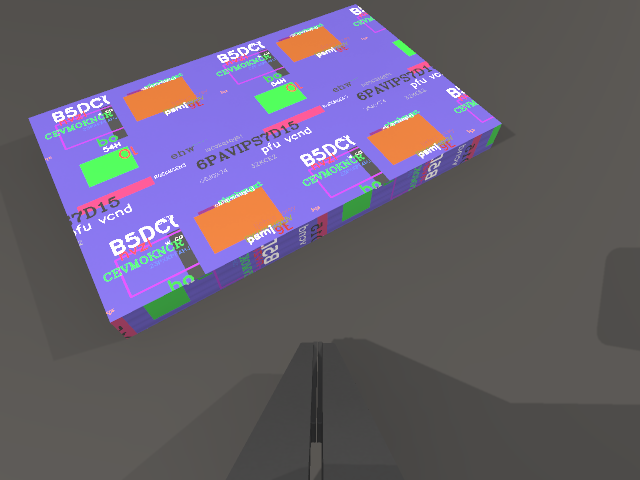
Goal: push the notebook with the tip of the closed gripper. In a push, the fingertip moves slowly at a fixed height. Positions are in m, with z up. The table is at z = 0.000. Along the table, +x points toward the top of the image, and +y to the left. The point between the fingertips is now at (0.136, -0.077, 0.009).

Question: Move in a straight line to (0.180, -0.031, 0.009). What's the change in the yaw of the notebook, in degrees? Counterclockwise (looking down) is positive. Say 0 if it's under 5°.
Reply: -15
